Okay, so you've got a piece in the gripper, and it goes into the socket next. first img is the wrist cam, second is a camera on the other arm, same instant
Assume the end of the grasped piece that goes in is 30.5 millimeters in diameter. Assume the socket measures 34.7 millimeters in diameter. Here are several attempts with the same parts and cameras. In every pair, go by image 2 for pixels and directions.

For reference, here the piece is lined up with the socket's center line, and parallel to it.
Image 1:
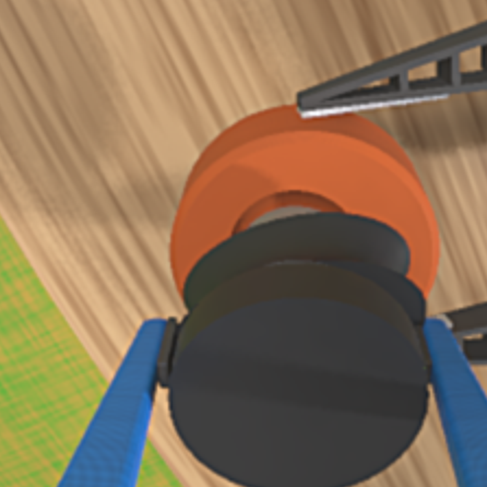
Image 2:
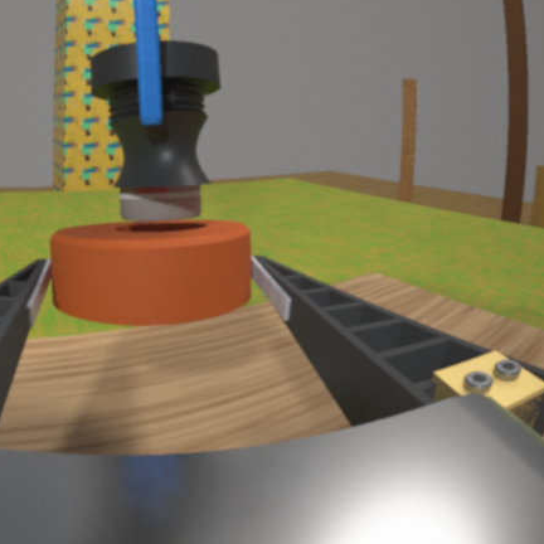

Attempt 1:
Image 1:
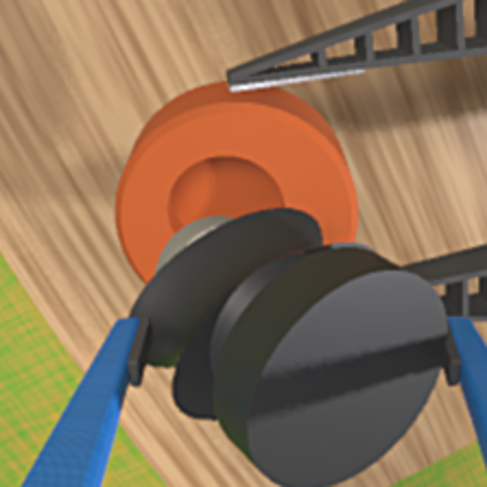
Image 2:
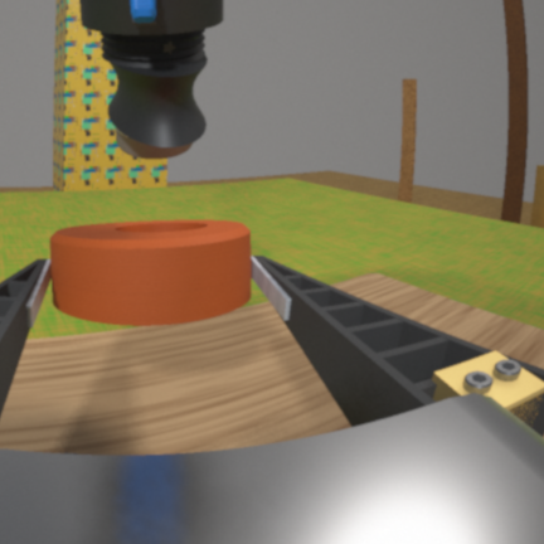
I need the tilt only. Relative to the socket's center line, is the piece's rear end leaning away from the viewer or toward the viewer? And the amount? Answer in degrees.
32° toward
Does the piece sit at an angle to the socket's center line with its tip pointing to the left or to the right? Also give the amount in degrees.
1° left

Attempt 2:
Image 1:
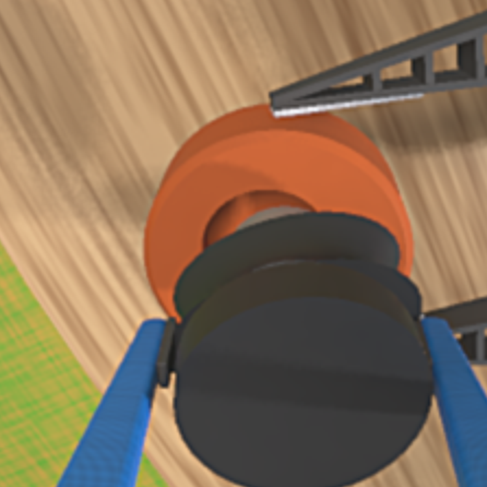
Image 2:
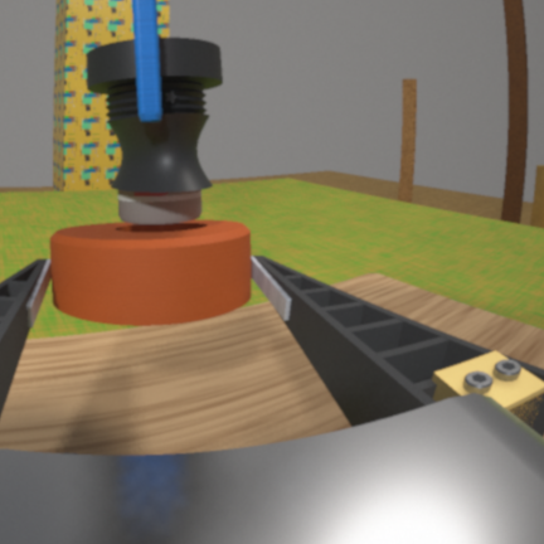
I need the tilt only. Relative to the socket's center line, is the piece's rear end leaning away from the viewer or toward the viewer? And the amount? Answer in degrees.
4° toward
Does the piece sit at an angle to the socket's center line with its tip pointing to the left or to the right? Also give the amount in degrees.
0°

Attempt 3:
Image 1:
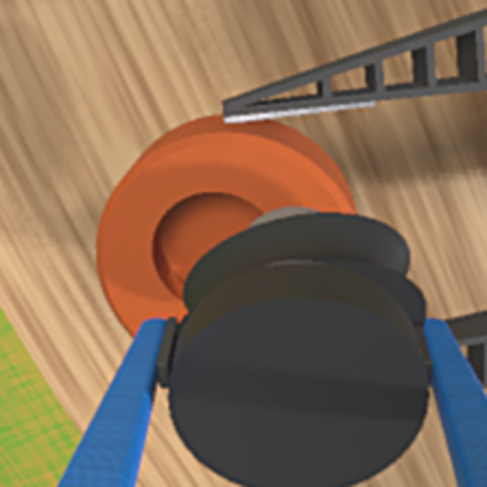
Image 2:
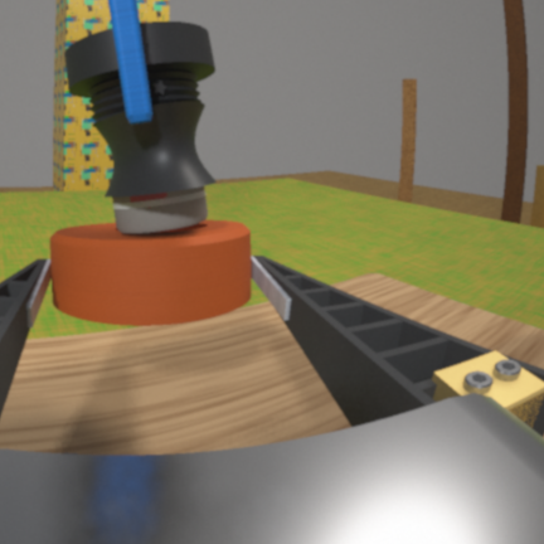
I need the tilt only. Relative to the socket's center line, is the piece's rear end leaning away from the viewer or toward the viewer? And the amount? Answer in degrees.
1° toward
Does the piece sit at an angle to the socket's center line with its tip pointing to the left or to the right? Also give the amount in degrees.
6° right

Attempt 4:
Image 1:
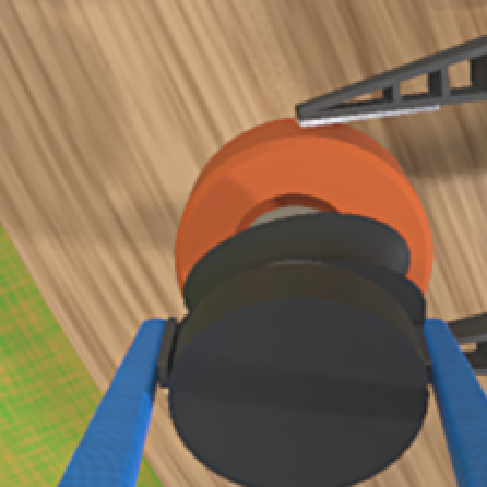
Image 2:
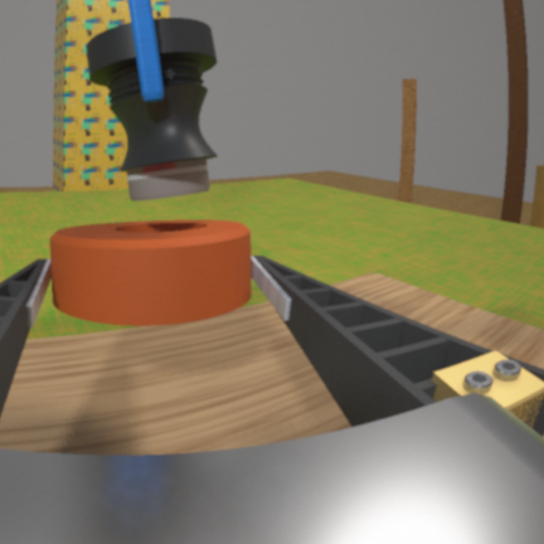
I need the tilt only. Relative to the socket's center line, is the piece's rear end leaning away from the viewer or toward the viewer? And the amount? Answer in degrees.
0°
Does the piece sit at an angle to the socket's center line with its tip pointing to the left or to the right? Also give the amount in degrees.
5° right

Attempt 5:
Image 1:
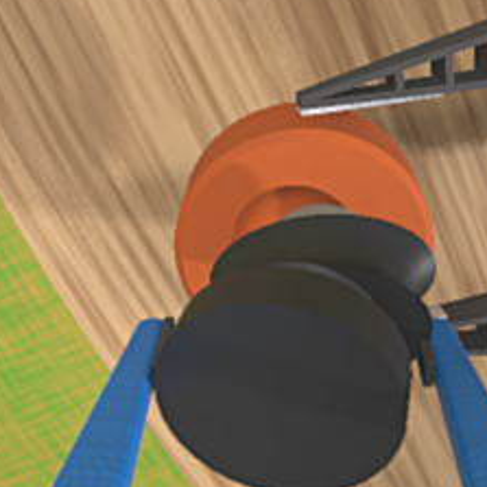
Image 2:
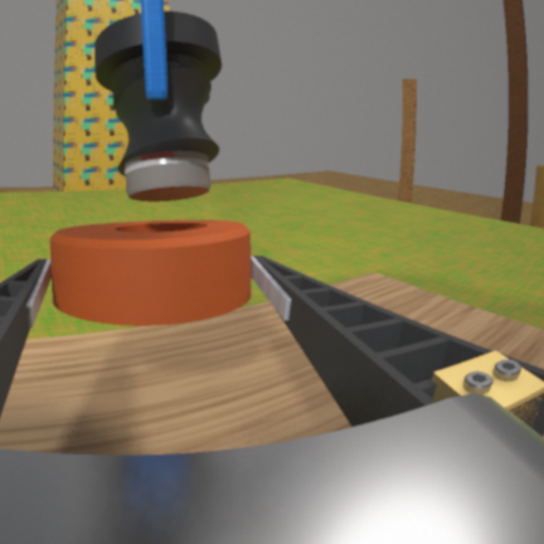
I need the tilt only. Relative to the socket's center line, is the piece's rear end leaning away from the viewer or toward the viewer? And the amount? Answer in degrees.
12° away
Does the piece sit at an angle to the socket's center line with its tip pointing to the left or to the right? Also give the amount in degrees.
2° right
